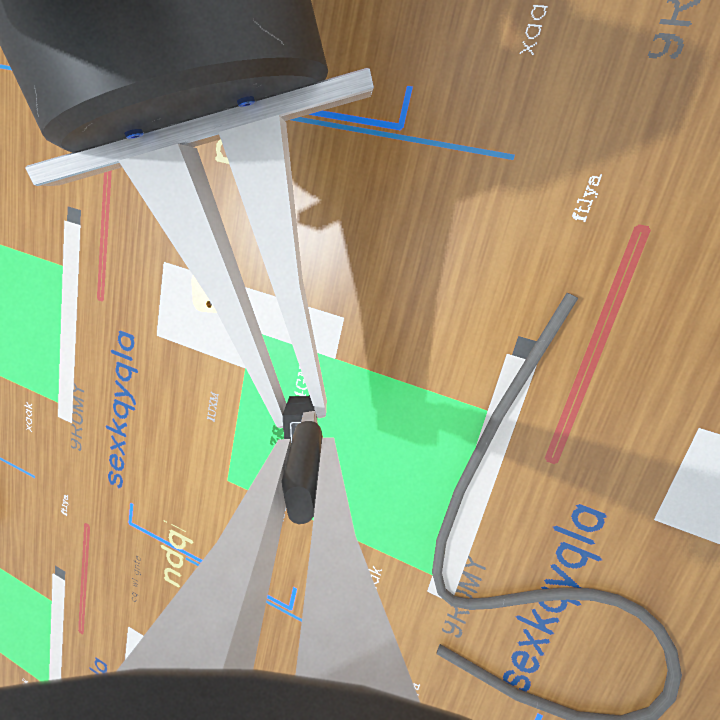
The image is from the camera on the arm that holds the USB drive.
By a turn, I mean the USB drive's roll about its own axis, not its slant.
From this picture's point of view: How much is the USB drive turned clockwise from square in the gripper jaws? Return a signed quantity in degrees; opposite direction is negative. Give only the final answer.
-7
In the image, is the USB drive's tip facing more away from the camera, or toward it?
Away
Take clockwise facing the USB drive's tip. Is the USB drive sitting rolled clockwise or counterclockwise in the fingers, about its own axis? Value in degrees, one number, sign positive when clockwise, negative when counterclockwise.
7
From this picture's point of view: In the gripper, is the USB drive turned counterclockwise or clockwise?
Counterclockwise
